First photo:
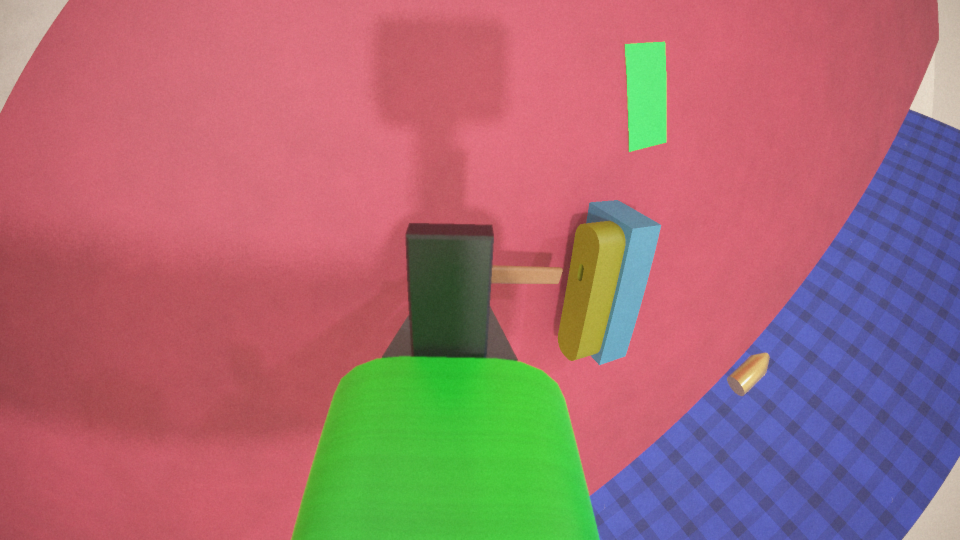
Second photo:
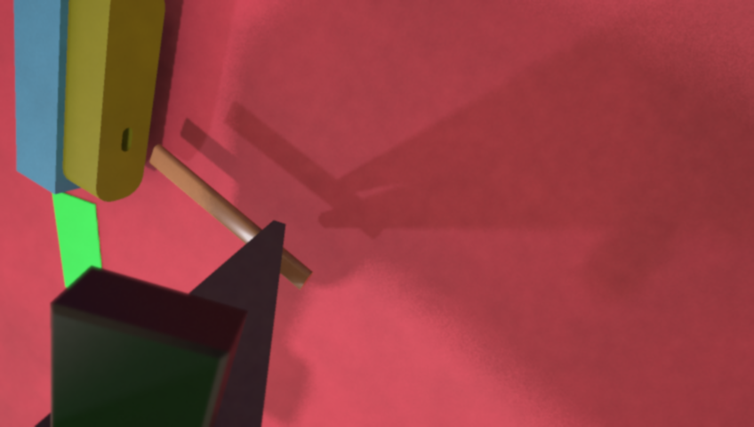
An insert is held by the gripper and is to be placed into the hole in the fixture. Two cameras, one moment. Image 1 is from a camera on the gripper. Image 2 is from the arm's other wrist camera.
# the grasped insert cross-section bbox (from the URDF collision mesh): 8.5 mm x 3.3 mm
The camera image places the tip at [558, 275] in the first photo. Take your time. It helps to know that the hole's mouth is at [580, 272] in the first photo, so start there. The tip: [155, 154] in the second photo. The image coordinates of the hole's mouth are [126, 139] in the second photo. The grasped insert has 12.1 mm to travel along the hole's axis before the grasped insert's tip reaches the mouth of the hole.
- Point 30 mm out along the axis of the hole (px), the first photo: [526, 282]
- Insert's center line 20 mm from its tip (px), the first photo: [523, 275]
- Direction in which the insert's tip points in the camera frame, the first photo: [0.89, 0.02, 0.46]
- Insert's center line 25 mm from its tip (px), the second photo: [208, 198]
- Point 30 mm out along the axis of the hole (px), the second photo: [194, 177]
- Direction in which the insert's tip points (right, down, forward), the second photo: [-0.78, -0.62, 0.10]
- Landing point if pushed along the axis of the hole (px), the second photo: [129, 139]
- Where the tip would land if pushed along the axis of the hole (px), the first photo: [579, 271]
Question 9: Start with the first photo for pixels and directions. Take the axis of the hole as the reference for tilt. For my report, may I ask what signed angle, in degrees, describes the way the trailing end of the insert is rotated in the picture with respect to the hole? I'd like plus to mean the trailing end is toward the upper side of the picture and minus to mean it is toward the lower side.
+9°
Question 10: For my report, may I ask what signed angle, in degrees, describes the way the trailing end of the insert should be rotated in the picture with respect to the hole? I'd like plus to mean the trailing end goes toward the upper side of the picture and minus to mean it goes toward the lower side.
-9°
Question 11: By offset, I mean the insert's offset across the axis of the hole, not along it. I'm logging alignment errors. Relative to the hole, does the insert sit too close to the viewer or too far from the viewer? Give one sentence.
It sits too far from the viewer.
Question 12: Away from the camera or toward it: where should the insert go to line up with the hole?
Toward it
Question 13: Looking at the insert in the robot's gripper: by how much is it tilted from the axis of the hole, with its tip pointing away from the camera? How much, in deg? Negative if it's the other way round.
7
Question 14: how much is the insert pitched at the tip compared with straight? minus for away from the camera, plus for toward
-7°
